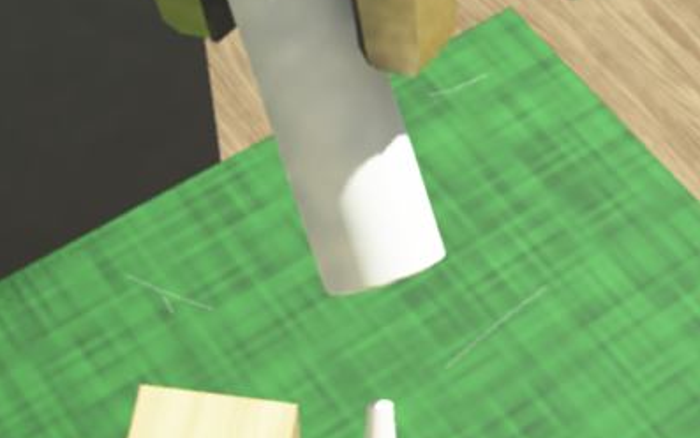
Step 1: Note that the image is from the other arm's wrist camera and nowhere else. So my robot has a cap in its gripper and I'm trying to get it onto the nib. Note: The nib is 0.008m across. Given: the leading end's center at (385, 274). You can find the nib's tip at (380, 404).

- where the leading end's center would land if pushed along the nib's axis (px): (386, 408)
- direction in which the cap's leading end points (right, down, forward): [0.31, 0.93, 0.19]
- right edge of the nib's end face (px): (392, 404)

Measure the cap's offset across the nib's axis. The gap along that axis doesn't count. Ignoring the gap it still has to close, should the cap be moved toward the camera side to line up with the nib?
No

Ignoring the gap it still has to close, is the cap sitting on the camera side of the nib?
Yes
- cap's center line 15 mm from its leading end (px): (336, 122)
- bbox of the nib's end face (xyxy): [367, 400, 392, 407]
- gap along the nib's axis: 13 mm

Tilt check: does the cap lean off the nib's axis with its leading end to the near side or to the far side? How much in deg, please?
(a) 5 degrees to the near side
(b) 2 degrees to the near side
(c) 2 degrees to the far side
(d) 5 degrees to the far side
b
